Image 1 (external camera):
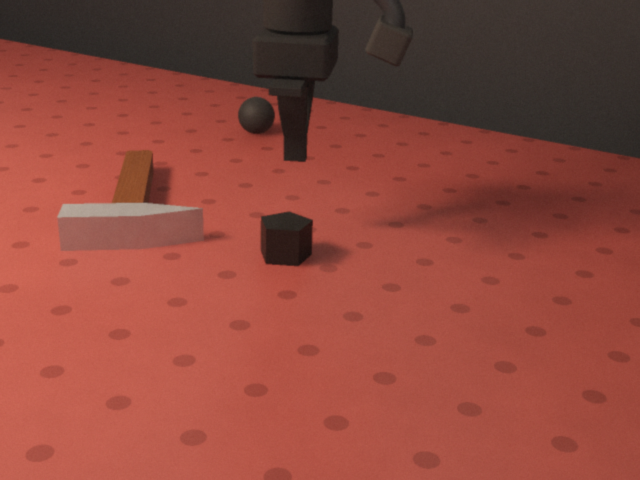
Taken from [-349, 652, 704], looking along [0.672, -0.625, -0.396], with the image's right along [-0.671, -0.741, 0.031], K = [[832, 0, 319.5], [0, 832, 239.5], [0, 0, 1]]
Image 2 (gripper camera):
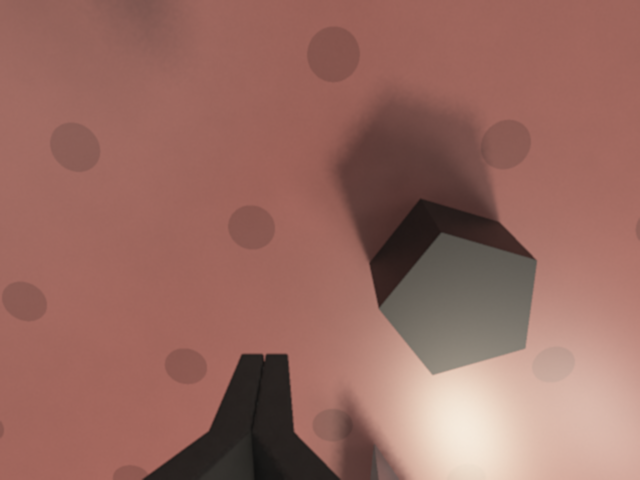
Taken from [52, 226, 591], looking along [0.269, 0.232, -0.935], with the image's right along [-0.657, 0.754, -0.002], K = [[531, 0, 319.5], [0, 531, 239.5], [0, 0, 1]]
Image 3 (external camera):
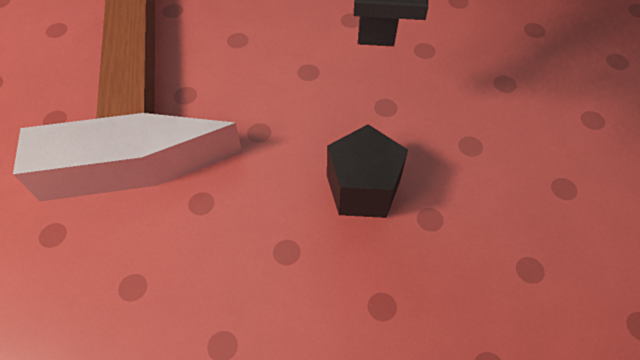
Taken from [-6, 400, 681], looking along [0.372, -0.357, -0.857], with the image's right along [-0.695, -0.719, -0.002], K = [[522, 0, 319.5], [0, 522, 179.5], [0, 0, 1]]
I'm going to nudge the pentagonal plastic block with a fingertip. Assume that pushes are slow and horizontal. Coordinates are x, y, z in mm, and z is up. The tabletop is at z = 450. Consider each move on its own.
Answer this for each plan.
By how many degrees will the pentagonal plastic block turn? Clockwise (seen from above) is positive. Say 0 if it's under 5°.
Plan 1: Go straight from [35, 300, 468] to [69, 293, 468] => 0
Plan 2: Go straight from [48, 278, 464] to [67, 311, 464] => 47
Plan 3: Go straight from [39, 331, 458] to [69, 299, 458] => 0
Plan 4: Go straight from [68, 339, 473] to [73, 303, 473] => 0
